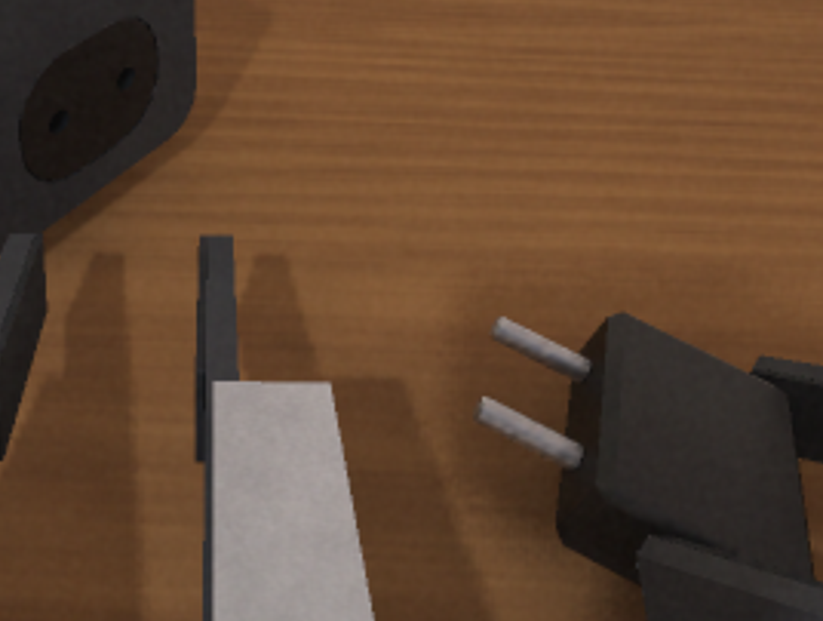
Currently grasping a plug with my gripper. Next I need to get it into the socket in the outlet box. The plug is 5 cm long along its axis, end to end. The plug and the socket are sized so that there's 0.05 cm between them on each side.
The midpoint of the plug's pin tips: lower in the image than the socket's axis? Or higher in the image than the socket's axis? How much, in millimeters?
Lower, 6.9 mm

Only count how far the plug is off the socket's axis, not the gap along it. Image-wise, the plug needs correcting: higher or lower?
Higher

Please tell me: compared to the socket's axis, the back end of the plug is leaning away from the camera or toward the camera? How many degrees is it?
Away, 22°

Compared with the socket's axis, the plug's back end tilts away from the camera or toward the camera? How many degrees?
Away, 22°

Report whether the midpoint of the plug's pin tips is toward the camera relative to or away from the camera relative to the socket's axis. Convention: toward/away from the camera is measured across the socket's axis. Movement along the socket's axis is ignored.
Away

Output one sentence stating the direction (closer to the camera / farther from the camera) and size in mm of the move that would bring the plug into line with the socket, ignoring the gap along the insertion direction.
Move it 10.2 mm closer to the camera.

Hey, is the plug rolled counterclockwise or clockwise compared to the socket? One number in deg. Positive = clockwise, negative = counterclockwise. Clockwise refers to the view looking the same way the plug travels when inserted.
+7

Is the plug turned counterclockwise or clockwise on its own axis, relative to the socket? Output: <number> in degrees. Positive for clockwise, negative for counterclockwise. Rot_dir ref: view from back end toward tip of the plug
+7
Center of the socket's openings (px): x=93, y=99
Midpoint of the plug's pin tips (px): x=486, y=364
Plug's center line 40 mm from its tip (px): x=719, y=483
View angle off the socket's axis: 53°
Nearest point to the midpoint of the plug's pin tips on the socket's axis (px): x=495, y=320
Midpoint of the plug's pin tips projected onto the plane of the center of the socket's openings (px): x=102, y=143
